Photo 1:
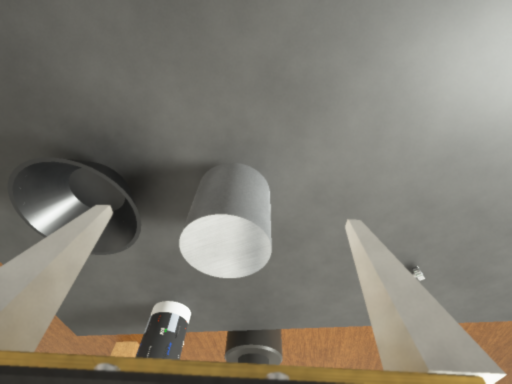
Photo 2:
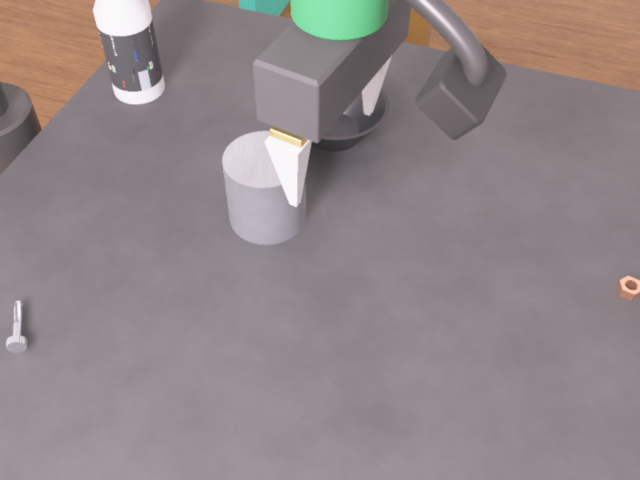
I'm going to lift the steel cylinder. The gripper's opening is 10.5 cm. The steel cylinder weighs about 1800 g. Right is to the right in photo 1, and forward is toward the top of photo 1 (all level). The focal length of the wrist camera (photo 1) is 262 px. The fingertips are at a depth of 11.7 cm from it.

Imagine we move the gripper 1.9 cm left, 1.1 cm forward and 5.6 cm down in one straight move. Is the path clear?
Yes.

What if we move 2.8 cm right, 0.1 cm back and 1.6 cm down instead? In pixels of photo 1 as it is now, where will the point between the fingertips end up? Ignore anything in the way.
(289, 197)

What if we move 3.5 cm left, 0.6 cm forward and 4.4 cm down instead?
(175, 156)

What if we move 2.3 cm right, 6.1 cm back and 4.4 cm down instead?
(273, 240)

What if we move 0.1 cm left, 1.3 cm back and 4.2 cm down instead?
(237, 187)
